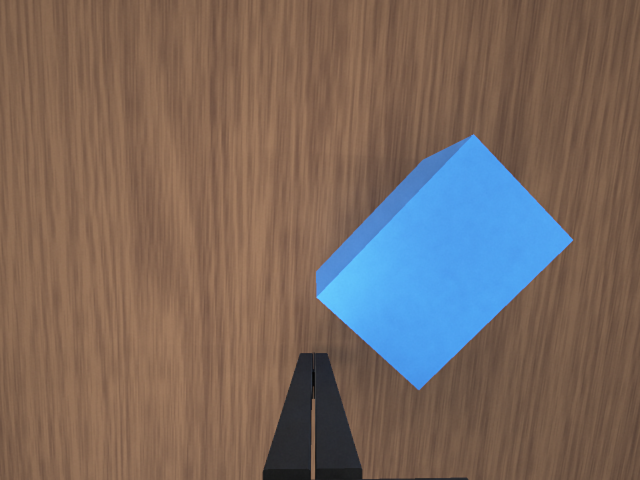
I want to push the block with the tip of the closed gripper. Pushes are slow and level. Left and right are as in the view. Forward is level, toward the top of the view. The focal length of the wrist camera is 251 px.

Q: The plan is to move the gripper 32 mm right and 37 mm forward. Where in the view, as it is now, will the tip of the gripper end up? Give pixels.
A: [374, 297]

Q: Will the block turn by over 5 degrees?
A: No
